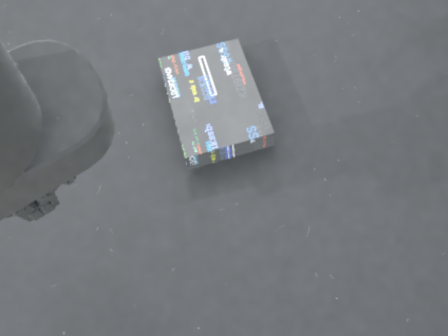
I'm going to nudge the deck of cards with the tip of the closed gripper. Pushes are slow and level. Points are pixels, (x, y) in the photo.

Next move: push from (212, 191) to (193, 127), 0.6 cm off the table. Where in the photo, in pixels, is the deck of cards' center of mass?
(214, 100)

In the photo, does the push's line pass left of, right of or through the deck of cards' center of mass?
Left of it

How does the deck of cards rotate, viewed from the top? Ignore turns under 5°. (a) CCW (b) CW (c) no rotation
b
